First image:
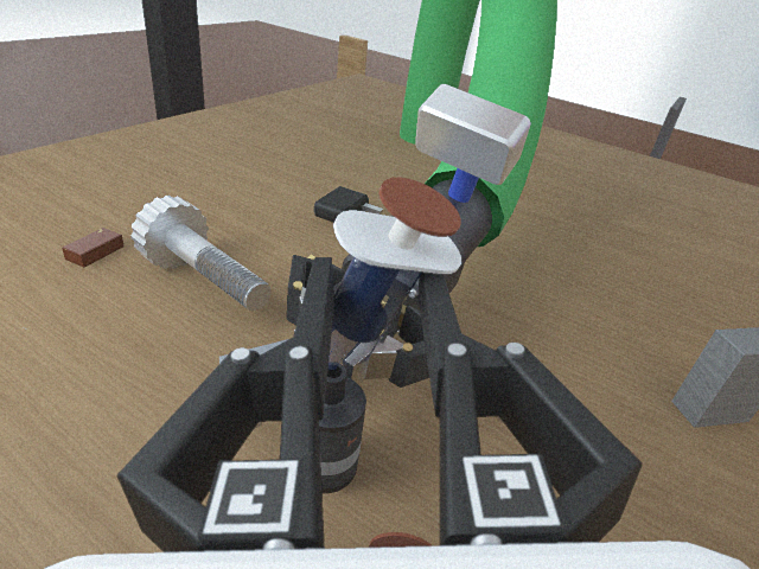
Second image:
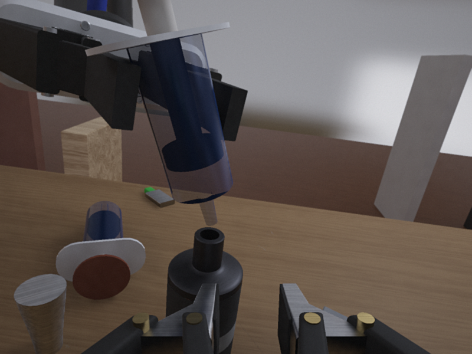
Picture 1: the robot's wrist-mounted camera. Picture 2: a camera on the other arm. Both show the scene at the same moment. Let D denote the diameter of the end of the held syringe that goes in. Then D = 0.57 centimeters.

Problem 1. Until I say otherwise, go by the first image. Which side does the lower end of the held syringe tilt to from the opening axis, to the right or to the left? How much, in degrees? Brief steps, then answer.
Lower end at [330, 365]
50 mm back along its center line: [380, 277]
If it were straight, that would be at [339, 261]
The difference has a component of 41.7 px to the right
At about 2.88 px/mm, that's 41.7 / 2.88 = 14.5 mm
Its rear end leans asin(14.5 / 50) = 17° that way, so its lower end points to the left
So: Left, 17°

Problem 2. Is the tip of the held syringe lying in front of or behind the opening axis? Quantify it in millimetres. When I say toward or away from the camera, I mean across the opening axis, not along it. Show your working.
The first image: lower end at [330, 365], opening at [333, 371]
The second image: lower end at [211, 222], opening at [209, 234]
Let g be the gap along the axis, d the offset away from the first image's camera, and s the offset to the right in the first image
s ≈ -1.1 mm
In the first image it looks 2.2 mm out along the axis: 0.71 g + 0.7 d = 2.2
In the second image it looks 4.7 mm out along the axis: 0.85 g - 0.46 d - 0.26 s = 4.7
Solving: g = 4.5 mm, d = -1.4 mm
So: In front, 1.4 mm

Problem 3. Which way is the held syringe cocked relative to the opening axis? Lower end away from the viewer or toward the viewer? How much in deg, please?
Away, 6°

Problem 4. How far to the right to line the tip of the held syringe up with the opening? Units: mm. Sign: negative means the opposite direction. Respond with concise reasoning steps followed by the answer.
Lower end at [330, 365], opening at [333, 371]
Gap along the axis ≈ 4.4 mm
Pushed straight in, it lands at [330, 373]
Its miss has a component of 2.6 px to the left
Scale that way ≈ 2.45 px/mm
Offset = 2.6 / 2.45 = 1.1 mm
So: 1.1
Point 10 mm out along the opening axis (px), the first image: [334, 353]
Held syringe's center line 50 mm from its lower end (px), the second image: [178, 93]
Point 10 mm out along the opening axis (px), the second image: [212, 211]
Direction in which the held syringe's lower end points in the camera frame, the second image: [0.18, 0.89, 0.43]
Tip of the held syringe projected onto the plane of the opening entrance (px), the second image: [210, 232]
